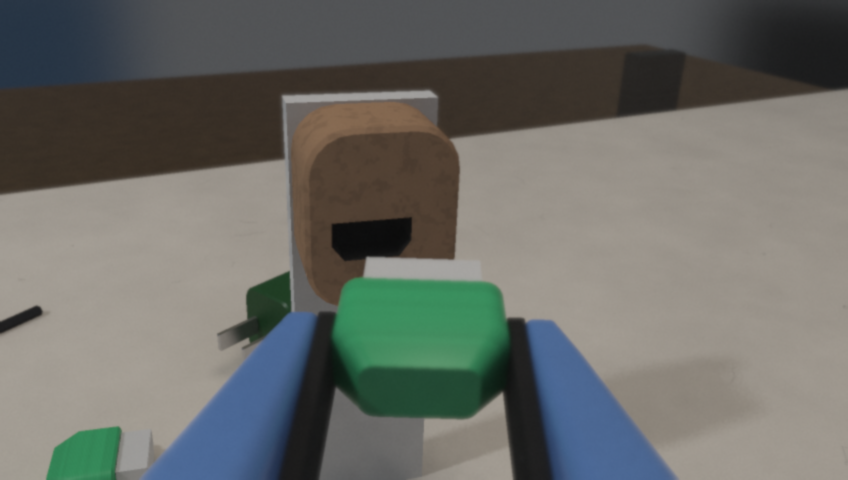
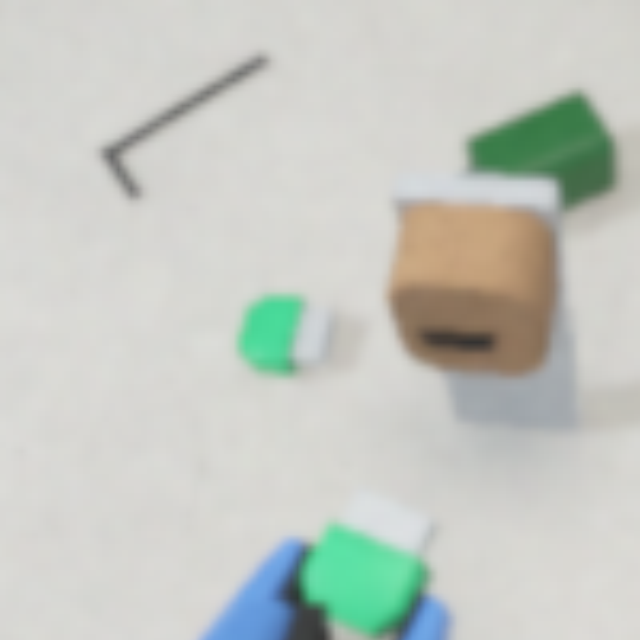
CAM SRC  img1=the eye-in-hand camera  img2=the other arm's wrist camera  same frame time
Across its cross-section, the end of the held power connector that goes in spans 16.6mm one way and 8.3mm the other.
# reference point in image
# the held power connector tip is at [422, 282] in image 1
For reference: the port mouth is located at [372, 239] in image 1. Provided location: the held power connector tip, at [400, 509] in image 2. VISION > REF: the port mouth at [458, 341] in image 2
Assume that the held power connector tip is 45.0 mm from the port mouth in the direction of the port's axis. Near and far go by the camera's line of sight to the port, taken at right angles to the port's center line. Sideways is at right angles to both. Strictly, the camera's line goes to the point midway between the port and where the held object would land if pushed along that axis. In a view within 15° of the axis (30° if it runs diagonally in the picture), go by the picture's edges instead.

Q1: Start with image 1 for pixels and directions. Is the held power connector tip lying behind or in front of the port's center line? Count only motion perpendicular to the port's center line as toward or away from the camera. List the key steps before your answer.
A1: Image 1: tip at [422, 282], port at [372, 239]
Image 2: tip at [400, 509], port at [458, 341]
Let g be the gap along the axis, d the offset away from image 1's camera, and s the offset to the right in image 1
s ≈ 3.9 mm
In image 1 it looks 9.2 mm out along the axis: 0.46 g + 0.89 d - 0.02 s = 9.2
In image 2 it looks 34.3 mm out along the axis: 0.89 g + 0.35 d - 0.29 s = 34.3
Solving: g = 44.8 mm, d = -12.7 mm
Final answer: In front
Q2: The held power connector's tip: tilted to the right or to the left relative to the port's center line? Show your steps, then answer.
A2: Tip at [422, 282]
20 mm back along its center line: [420, 365]
If it were straight, that would be at [467, 354]
The difference has a component of 46.5 px to the left
At about 7.92 px/mm, that's 46.5 / 7.92 = 5.9 mm
Its tail end leans asin(5.9 / 20) = 17° that way, so its tip points to the right
Final answer: Right
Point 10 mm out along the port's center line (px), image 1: [383, 260]
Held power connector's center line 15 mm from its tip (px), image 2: [367, 577]
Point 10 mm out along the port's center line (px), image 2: [450, 382]
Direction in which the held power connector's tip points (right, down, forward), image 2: [0.40, -0.87, 0.29]
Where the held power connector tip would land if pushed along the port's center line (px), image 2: [437, 309]
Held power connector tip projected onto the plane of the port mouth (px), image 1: [359, 180]
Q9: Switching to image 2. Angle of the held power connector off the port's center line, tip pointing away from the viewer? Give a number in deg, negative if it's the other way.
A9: -8
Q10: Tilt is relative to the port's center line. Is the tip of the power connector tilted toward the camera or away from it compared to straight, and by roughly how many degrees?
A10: Toward the camera, 8°
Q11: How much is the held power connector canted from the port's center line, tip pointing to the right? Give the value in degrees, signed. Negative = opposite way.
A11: 16
